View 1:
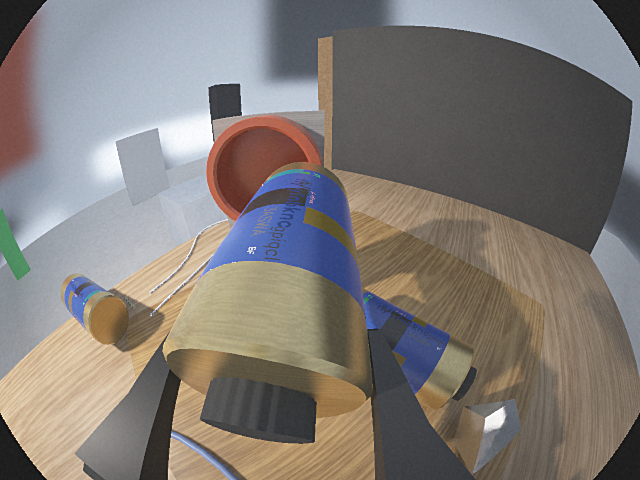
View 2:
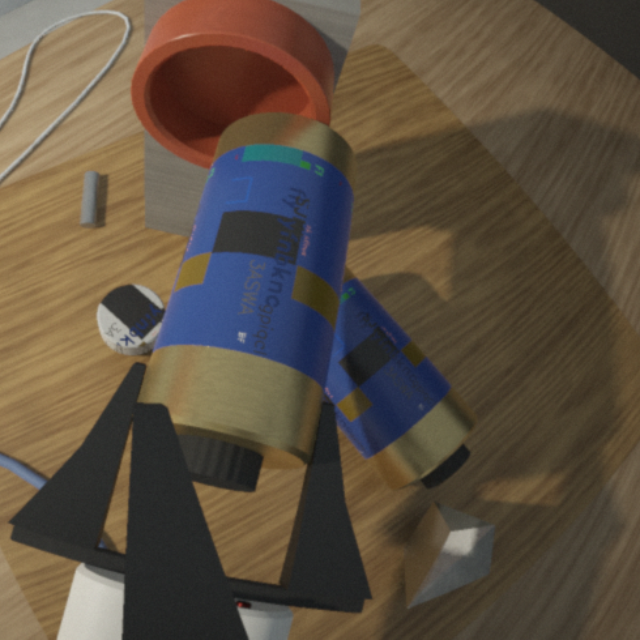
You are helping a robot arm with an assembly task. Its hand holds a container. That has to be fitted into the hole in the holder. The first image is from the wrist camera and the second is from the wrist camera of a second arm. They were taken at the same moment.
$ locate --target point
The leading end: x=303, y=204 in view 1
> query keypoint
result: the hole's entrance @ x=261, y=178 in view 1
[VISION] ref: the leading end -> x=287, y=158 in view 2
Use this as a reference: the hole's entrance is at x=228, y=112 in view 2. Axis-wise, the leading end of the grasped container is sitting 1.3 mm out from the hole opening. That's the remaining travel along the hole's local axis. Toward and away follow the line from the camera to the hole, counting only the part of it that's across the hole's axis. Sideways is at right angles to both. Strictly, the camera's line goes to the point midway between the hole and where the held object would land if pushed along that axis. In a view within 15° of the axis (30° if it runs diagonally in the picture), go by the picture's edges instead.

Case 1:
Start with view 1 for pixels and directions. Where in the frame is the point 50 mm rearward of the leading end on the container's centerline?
x=293, y=244

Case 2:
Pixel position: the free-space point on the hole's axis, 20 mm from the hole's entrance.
x=253, y=188

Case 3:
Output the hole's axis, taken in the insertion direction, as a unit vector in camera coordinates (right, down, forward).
[0.00, -0.55, 0.83]

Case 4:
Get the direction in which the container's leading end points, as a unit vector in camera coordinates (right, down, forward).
[0.04, -0.56, 0.83]

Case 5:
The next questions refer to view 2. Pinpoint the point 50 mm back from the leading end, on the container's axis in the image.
x=266, y=256

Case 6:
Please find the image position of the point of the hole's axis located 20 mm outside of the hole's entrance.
x=219, y=149

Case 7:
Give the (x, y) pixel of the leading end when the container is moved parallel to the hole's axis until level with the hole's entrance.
x=287, y=156

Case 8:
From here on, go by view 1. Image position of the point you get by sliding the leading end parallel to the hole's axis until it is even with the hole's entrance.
x=303, y=203

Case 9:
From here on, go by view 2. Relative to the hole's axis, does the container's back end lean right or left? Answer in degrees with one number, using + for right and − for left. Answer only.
-2

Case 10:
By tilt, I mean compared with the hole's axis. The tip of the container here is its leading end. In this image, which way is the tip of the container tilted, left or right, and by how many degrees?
Right, 2 degrees

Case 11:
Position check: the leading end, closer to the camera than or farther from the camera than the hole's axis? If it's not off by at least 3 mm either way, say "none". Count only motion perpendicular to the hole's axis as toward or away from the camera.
Farther

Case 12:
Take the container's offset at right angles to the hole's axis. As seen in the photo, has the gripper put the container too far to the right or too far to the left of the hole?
It has put it too far to the right.

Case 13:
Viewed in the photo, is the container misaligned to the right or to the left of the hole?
Right

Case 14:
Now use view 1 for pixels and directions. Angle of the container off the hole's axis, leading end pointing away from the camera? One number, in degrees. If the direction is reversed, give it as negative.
-1

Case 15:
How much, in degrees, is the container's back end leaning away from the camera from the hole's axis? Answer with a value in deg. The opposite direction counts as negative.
1
